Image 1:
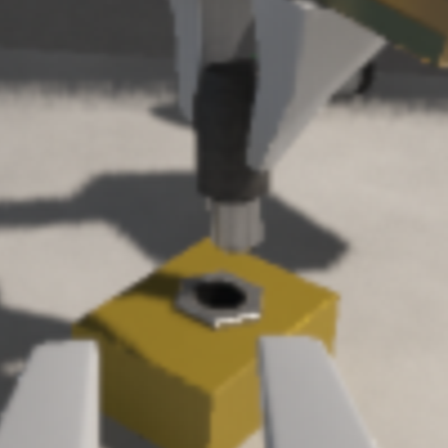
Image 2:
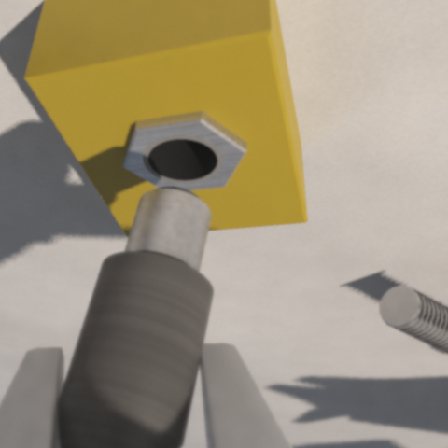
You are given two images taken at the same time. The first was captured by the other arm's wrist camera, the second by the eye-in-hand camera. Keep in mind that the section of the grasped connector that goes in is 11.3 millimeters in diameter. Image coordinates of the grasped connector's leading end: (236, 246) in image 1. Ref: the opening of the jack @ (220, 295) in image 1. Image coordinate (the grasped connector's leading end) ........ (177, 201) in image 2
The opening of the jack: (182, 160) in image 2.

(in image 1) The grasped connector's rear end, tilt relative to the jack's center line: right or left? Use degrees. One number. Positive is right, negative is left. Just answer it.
-6.3
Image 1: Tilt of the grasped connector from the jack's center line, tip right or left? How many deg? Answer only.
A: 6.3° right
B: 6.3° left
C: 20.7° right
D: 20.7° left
A
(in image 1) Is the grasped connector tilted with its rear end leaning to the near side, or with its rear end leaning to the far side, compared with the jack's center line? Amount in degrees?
far side, 6.9°
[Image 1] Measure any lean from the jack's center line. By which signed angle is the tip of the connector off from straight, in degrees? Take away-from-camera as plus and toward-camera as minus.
-6.9°
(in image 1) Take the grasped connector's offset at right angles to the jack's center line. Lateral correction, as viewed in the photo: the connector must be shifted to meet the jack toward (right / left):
Left
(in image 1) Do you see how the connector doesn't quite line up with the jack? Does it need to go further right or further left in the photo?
It needs to go further left.
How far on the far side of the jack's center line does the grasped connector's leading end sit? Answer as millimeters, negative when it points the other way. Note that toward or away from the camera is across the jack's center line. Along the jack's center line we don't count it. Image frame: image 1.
3
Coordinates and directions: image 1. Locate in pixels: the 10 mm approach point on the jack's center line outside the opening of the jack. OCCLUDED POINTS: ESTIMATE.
(222, 256)
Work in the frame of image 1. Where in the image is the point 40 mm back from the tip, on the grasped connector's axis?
(228, 73)
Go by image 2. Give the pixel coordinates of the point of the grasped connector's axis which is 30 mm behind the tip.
(128, 390)
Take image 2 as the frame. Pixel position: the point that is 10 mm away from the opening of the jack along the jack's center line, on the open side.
(179, 209)
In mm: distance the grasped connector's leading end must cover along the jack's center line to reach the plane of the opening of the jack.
11 mm
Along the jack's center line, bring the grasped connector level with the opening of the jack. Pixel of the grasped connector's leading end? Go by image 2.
(180, 145)
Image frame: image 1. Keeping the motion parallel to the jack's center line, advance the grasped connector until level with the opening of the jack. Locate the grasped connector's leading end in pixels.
(233, 288)
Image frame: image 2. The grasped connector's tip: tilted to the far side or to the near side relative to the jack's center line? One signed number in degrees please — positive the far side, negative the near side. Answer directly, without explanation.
-0.3
